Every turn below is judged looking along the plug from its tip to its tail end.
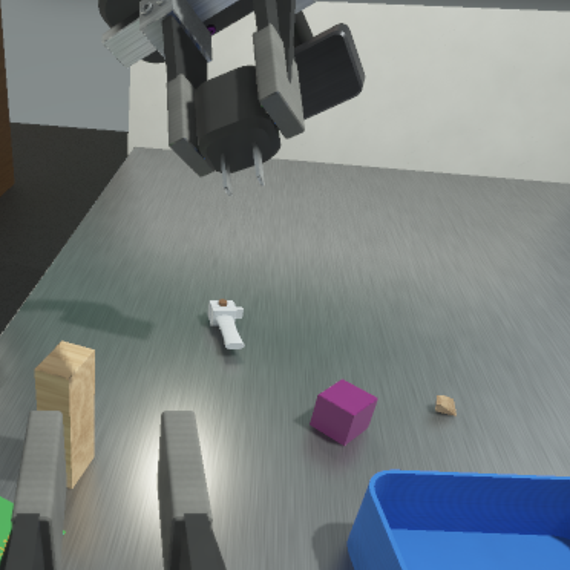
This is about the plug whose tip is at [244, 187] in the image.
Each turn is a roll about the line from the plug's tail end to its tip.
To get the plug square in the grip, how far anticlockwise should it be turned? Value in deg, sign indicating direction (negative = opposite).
9
